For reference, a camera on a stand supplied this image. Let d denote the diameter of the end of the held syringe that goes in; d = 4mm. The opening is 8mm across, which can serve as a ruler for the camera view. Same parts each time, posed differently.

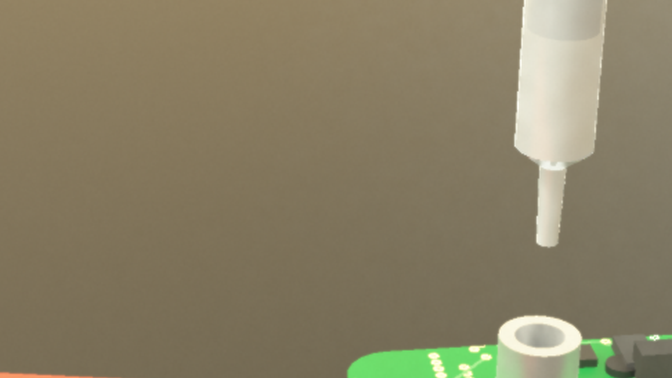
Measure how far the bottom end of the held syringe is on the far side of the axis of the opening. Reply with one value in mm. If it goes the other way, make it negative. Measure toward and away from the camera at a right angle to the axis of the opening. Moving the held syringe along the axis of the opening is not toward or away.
0
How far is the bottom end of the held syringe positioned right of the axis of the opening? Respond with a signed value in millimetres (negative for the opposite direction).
0
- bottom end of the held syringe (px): (547, 242)
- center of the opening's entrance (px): (540, 335)
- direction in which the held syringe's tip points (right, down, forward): [-0.07, 0.88, 0.46]

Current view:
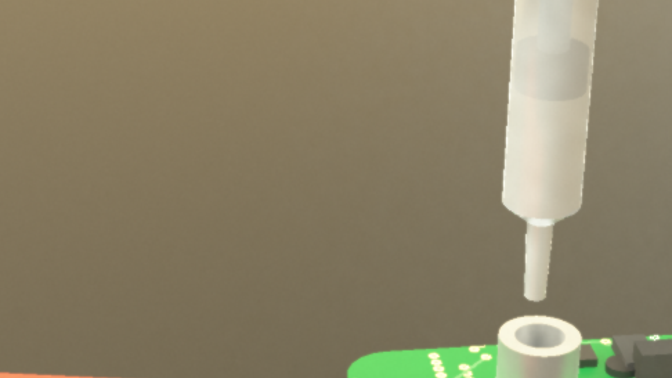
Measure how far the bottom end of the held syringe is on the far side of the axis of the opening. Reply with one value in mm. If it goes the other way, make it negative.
-1
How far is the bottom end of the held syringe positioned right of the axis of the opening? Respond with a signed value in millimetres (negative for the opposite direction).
-1
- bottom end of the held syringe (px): (534, 296)
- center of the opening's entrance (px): (540, 335)
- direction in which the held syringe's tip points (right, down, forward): [-0.07, 0.88, 0.46]
